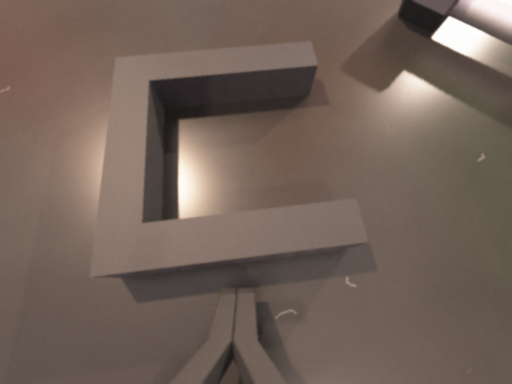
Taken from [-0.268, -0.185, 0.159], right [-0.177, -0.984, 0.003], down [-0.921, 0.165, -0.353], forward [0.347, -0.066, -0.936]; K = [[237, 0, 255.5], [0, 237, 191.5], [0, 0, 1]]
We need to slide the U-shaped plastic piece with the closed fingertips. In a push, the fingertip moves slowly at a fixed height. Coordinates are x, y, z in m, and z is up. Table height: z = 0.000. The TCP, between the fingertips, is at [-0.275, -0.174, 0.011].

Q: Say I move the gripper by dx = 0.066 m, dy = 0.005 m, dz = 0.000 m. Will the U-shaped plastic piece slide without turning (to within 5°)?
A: Yes.

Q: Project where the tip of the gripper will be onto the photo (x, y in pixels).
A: [215, 193]

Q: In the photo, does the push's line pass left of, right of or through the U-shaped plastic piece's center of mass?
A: Through it
